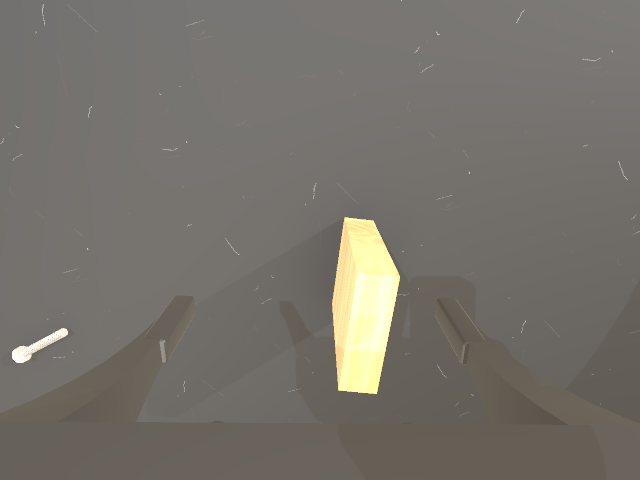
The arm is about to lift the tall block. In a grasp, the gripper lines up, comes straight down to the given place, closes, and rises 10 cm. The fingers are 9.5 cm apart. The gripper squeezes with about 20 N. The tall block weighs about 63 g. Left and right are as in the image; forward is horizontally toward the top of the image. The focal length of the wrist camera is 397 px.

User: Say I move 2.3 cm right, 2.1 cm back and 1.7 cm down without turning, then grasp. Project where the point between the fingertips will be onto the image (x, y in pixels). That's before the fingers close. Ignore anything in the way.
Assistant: (367, 329)

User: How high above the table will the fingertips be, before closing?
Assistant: 8.9 cm

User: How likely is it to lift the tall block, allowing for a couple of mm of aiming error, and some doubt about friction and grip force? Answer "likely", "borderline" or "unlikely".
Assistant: borderline

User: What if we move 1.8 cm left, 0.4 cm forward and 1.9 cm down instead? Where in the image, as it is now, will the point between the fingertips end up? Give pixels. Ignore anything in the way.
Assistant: (274, 277)

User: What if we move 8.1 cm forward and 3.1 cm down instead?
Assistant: (315, 90)
